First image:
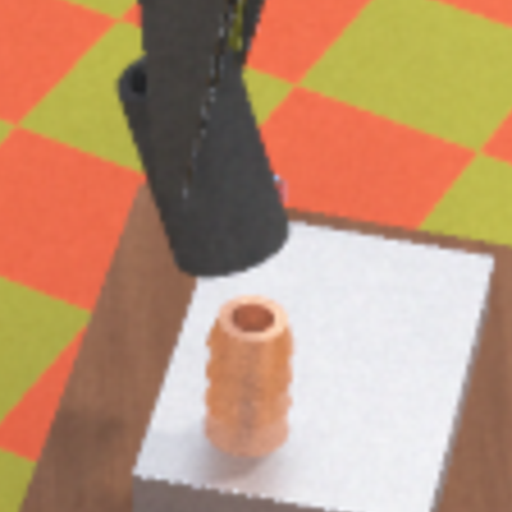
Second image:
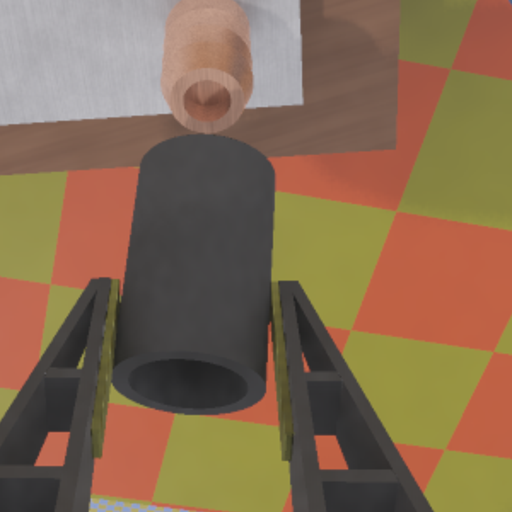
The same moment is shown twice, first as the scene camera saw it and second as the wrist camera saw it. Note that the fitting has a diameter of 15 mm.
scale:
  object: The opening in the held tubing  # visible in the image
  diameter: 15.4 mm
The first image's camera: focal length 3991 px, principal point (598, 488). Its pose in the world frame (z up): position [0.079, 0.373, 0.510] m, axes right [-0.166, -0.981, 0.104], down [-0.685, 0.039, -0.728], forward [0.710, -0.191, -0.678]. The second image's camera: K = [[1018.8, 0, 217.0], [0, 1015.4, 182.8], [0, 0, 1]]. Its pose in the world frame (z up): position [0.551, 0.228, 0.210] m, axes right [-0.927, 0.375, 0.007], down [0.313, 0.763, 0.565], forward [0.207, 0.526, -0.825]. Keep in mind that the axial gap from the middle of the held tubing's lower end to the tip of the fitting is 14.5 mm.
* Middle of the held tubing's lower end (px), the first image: (233, 245)
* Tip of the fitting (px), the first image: (252, 317)
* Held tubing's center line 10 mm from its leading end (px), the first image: (216, 193)
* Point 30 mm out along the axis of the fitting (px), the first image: (260, 176)
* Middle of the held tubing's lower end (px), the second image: (207, 174)
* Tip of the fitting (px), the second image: (207, 101)
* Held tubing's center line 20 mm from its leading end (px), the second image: (196, 294)
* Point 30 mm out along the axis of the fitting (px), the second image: (206, 214)
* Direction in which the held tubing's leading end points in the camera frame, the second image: [0.07, -0.82, 0.57]
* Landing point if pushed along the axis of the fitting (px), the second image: (207, 123)
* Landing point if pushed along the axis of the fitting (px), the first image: (229, 313)

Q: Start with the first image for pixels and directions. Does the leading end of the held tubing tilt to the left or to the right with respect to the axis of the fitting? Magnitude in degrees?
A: 19 degrees right

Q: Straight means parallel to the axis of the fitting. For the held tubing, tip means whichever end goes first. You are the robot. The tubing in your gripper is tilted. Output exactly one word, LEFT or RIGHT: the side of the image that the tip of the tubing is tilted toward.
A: RIGHT

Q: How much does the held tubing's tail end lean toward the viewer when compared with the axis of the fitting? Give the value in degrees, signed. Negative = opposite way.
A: -10

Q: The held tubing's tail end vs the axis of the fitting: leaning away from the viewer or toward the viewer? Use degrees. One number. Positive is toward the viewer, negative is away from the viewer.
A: -10

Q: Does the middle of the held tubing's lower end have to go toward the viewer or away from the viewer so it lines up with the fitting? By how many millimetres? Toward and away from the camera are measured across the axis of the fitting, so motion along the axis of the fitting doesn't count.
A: 1 mm toward
